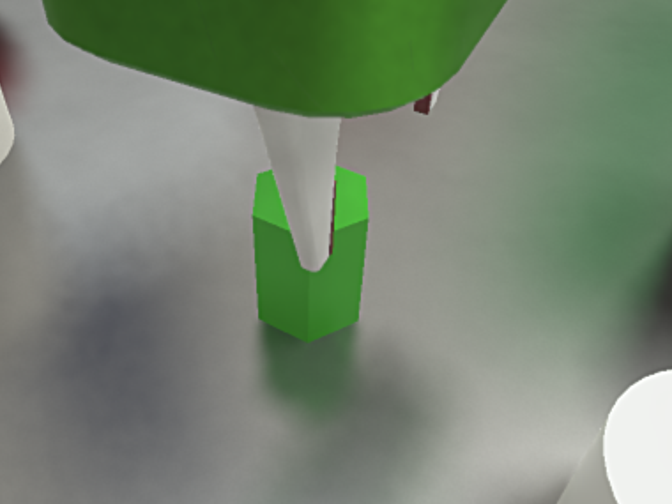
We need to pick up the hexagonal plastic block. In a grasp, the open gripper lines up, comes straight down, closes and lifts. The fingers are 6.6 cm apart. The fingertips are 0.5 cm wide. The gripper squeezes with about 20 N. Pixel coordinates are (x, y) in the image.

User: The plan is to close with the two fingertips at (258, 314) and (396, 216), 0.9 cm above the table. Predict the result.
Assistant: It's held firmly, and lifts cleanly.
